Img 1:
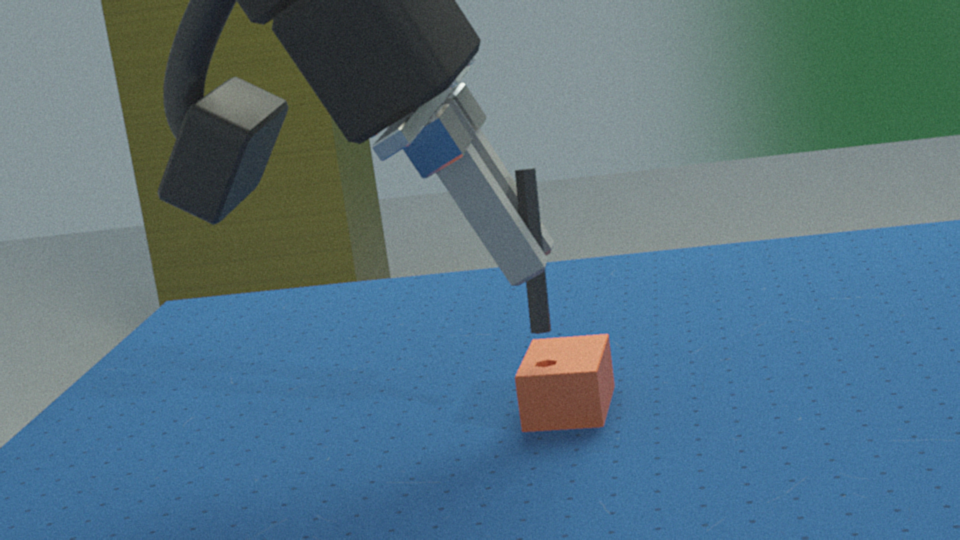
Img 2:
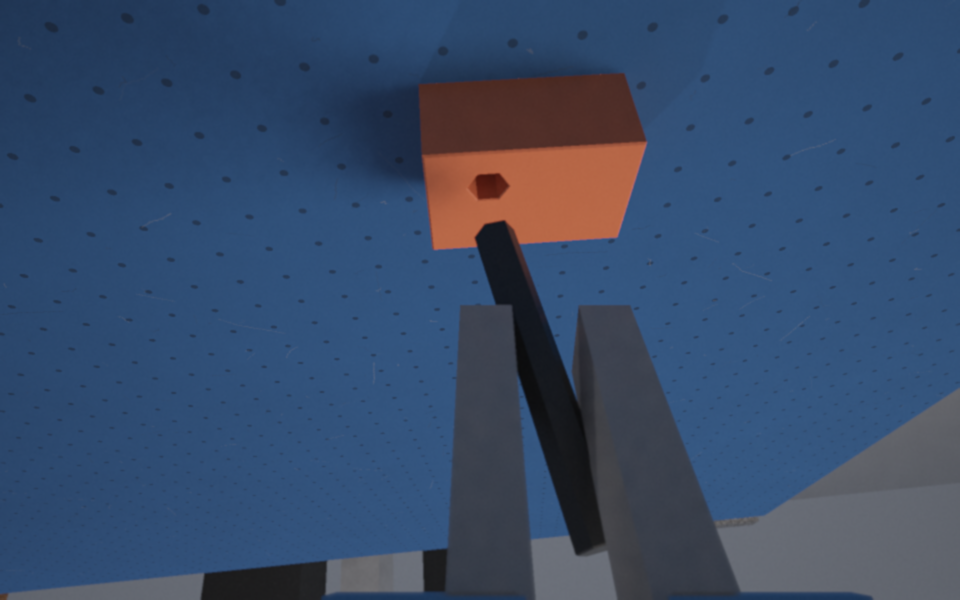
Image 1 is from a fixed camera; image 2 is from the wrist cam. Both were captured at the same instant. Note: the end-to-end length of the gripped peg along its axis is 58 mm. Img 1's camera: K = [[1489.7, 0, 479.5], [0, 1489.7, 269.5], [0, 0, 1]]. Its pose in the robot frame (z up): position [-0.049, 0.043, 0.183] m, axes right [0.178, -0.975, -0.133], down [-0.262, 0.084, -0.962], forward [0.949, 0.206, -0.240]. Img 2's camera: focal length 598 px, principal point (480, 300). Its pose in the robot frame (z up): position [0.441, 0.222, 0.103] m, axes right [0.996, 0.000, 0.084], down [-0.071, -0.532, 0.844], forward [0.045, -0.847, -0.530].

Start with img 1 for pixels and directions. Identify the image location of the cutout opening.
(545, 363)

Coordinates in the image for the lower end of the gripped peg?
(541, 332)

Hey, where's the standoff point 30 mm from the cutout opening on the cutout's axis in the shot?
(535, 282)

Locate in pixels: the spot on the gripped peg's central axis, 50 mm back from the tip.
(527, 191)

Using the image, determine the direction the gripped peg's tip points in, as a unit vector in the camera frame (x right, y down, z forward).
[0.10, 0.99, 0.08]

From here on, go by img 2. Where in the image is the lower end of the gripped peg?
(493, 232)

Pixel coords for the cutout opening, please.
(488, 187)

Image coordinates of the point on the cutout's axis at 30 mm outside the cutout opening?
(504, 316)

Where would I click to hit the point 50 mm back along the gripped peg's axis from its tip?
(583, 492)

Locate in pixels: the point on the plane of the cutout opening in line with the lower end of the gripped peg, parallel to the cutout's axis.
(488, 186)

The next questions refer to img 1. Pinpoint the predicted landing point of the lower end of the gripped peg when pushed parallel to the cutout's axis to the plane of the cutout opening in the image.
(545, 363)

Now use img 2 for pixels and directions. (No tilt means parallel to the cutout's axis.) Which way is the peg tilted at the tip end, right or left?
Left

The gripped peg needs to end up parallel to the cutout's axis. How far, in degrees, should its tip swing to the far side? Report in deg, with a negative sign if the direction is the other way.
1

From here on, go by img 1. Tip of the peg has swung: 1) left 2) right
1

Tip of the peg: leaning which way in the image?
Left
